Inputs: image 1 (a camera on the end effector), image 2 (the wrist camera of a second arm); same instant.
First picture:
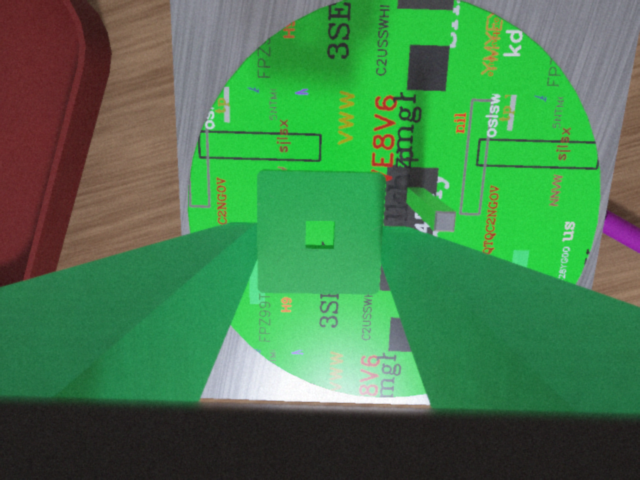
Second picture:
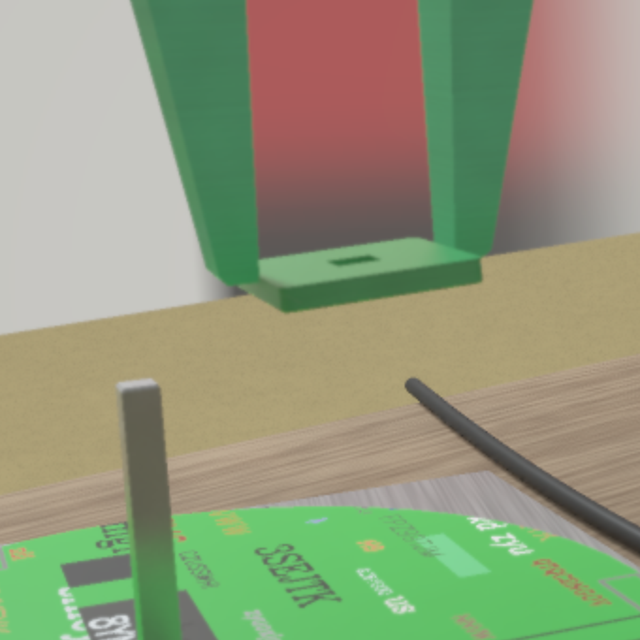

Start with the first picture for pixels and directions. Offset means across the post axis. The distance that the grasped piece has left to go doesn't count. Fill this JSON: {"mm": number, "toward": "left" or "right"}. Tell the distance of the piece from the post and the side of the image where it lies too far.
{"mm": 38.7, "toward": "left"}

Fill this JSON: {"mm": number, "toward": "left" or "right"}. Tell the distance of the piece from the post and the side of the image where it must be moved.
{"mm": 38.7, "toward": "right"}

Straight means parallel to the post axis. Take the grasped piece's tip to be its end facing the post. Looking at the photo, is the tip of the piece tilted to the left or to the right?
To the left.

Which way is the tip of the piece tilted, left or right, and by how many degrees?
Left, 2 degrees

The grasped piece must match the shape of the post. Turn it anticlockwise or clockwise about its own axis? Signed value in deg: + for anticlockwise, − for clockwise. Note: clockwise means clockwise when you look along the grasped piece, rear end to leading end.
0

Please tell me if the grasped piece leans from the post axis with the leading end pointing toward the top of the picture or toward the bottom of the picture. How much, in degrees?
0°
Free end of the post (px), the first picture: (445, 221)
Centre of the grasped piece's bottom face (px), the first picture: (319, 231)
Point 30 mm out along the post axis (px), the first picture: (475, 248)
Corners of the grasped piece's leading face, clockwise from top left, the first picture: (258, 168), (383, 171), (376, 289), (258, 287)
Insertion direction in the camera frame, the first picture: [0.01, -0.25, 0.97]
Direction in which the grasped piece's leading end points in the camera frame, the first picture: [-0.04, -0.26, 0.97]
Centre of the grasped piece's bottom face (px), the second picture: (356, 284)
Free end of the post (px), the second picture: (137, 383)
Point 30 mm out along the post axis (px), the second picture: (121, 201)
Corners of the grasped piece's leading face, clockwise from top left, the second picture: (236, 286), (418, 259), (486, 282), (283, 314)
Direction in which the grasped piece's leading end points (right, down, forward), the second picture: [0.09, 0.98, 0.16]
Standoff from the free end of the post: 0.0122 m
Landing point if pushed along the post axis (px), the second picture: (360, 354)
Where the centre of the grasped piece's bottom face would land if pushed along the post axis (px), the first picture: (319, 222)
